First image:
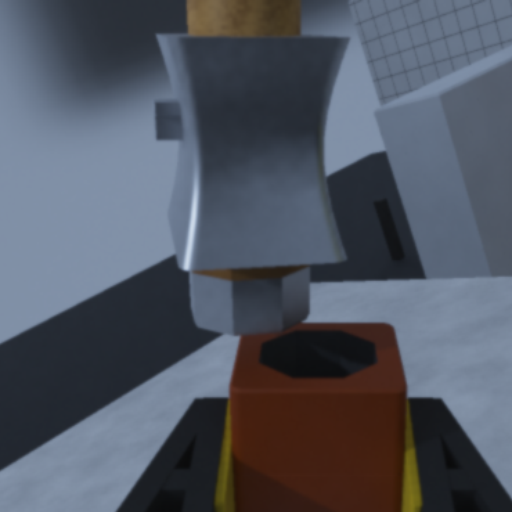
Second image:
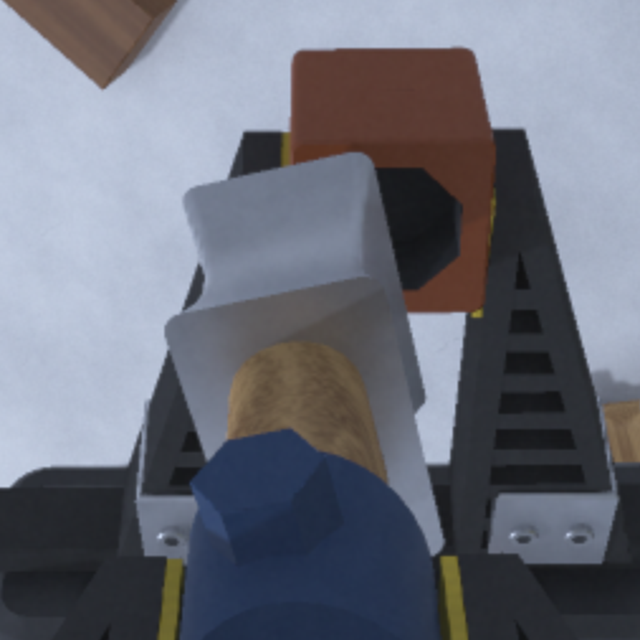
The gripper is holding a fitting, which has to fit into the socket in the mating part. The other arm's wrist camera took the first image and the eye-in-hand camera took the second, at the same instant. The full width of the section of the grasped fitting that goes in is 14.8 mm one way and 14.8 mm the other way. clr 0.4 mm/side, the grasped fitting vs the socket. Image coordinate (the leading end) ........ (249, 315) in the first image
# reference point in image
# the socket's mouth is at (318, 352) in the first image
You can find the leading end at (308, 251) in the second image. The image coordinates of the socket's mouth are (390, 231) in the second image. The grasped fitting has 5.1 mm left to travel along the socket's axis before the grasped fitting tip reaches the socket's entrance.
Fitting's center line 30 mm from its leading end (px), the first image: (243, 77)
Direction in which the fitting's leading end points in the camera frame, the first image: [-0.01, 0.93, 0.35]
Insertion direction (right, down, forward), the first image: [0.00, 0.92, 0.39]
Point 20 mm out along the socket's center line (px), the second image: (399, 333)
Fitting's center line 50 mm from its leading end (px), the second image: (311, 555)
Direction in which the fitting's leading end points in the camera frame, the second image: [0.00, -0.57, 0.82]
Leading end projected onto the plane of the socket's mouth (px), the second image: (308, 227)
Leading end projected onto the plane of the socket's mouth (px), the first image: (251, 350)
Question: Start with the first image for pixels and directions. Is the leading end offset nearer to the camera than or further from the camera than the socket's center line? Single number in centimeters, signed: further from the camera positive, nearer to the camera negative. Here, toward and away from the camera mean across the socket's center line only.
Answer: 0.1
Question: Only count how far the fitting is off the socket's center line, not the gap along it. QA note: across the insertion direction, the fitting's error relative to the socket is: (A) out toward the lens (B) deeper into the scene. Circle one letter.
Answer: B
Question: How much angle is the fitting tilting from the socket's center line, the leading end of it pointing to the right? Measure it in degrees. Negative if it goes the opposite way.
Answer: -0.4
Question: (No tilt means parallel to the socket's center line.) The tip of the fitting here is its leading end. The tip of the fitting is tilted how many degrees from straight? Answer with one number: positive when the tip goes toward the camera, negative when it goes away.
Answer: +2.0°
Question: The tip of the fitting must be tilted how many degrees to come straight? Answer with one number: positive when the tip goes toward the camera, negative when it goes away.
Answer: -2.0°
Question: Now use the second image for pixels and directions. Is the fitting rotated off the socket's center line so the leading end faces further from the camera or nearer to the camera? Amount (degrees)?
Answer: Further, 2.0 deg
